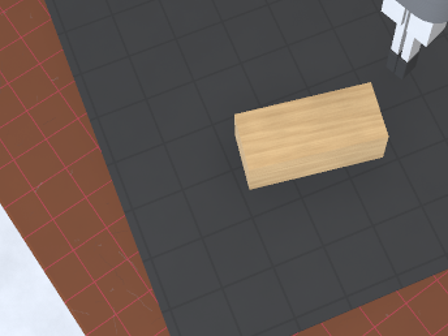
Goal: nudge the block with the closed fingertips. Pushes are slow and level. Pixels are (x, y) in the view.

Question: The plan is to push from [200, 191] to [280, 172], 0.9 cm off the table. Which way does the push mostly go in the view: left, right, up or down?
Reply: right

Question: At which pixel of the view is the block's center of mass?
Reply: [309, 136]

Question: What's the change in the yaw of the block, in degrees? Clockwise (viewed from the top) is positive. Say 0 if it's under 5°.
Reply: -14
